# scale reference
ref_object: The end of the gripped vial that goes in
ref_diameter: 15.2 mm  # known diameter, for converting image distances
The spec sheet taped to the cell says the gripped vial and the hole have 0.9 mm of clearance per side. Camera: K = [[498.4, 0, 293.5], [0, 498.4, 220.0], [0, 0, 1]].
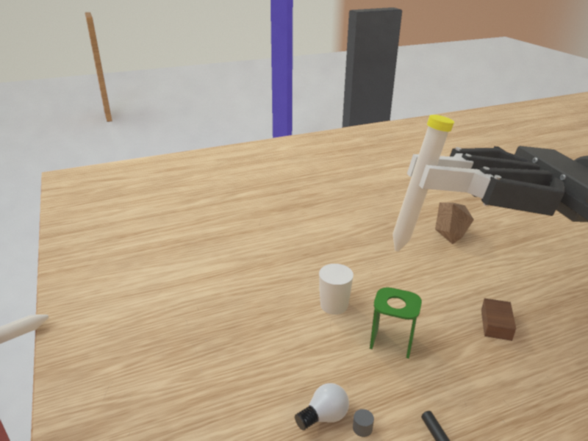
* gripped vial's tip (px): [397, 250]
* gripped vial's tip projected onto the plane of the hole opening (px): [389, 303]

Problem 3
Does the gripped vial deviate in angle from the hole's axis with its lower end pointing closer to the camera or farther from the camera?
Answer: closer

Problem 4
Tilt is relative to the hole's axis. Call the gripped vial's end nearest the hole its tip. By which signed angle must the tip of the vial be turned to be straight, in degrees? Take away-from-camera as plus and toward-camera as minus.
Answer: +6°
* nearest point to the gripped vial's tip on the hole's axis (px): [404, 248]

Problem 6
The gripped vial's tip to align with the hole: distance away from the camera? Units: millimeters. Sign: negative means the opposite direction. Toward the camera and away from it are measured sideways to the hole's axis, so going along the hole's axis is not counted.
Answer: 4.0
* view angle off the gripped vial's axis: 62°
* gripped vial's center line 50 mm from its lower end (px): [415, 197]
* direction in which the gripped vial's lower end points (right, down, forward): [-0.19, 0.86, 0.47]

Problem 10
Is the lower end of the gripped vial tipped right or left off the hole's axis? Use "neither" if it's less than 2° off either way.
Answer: left

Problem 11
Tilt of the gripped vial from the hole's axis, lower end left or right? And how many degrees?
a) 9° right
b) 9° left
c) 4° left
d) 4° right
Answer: b
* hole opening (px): [396, 302]
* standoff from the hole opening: 58.1 mm
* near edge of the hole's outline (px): [395, 308]
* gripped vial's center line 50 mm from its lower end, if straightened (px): [404, 197]
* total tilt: 11°
